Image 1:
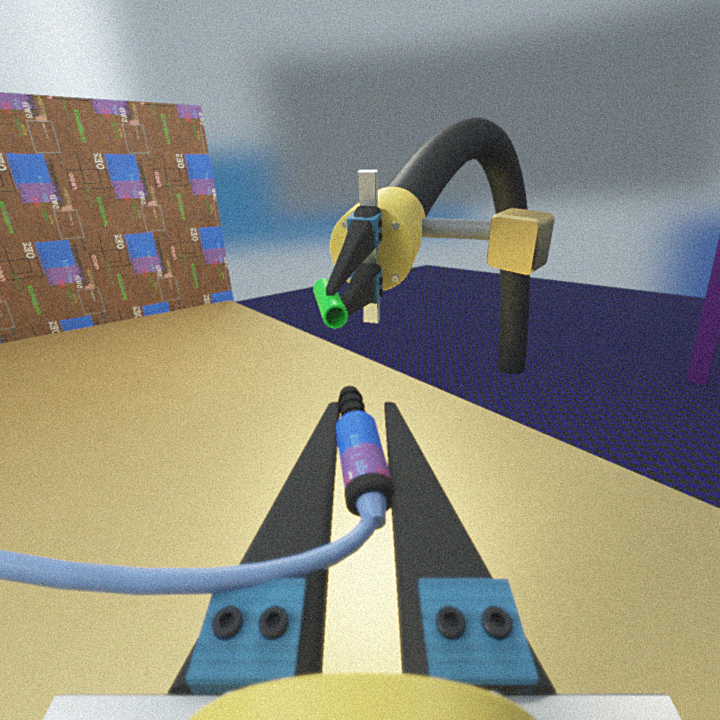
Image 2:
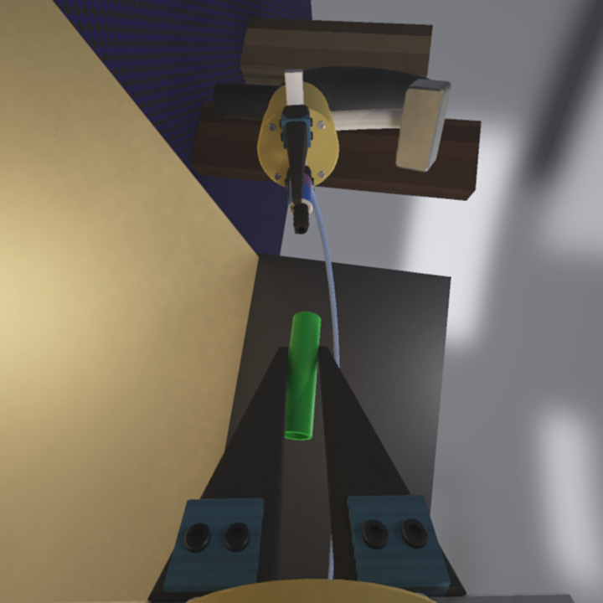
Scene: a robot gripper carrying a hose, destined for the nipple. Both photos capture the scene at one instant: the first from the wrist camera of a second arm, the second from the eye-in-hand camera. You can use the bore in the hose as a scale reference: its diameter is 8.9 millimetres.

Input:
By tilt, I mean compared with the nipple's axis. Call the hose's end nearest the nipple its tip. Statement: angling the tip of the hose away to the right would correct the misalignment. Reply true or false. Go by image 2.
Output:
false
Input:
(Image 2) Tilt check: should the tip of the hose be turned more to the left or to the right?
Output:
left
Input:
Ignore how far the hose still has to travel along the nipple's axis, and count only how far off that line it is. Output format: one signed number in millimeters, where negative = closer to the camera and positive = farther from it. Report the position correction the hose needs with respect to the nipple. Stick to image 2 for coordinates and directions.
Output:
0.8
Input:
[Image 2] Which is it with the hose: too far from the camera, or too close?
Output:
Too close to the camera, 0.8 mm.
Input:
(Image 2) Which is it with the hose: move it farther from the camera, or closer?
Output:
Move it farther from the camera, 0.8 mm.
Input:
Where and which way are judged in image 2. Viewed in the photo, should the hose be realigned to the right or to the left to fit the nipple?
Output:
Left
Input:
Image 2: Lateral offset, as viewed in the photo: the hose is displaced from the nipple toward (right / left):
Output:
Right
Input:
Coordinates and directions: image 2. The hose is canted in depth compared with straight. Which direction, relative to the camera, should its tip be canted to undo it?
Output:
Away from the camera
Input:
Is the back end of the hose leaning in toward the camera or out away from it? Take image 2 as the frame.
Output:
away
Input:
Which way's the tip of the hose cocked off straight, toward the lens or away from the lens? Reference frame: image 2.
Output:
Toward
